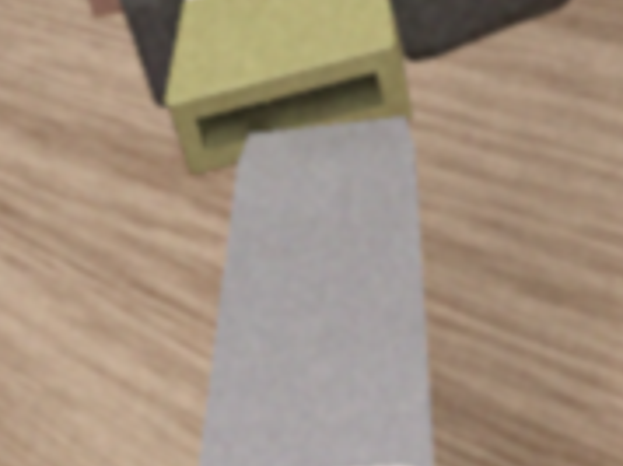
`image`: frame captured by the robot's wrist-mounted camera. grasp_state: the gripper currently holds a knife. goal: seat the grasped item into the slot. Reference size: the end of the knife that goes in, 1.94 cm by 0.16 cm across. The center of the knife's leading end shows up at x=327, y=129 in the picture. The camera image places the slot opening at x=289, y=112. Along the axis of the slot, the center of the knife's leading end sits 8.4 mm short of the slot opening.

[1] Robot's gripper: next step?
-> Tilt the knife's back end 5° to the near side, pivoting on its tip. Turn it 7° counterclockwise, as seen from its back end. Shift the knife 4.3 mm left and 1.1 mm to the far side. Then push it straight in.
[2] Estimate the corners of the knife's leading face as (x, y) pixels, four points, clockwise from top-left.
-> x=249, y=135, x=404, y=116, x=405, y=123, x=250, y=141
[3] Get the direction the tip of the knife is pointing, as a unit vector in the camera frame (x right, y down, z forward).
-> [0.06, -0.57, 0.82]
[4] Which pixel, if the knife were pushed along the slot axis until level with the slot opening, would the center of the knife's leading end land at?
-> x=325, y=102
